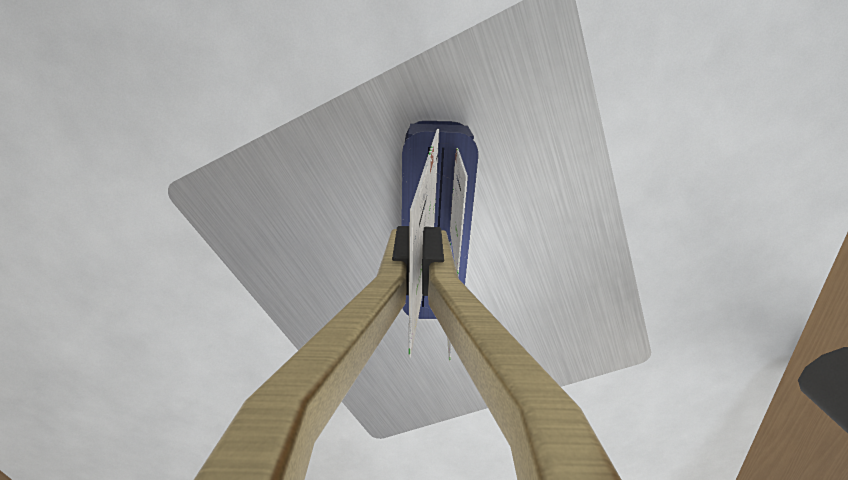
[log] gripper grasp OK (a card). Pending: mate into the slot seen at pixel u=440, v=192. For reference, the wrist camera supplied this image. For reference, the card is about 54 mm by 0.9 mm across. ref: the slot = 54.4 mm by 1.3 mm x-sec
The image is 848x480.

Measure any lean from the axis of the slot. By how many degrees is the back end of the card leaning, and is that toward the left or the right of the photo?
7°, toward the left.
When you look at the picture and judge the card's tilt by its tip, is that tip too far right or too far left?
The tip is too far right.
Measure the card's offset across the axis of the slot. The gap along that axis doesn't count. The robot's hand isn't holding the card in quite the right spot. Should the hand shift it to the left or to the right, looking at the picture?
It should shift it to the right.
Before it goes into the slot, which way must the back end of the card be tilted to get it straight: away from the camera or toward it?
The back end must be tilted 2° toward the camera.
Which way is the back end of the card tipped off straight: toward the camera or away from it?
The back end is tipped away from the camera.
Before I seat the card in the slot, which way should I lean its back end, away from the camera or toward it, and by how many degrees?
Toward the camera, by 2 degrees.
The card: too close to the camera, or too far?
Too close
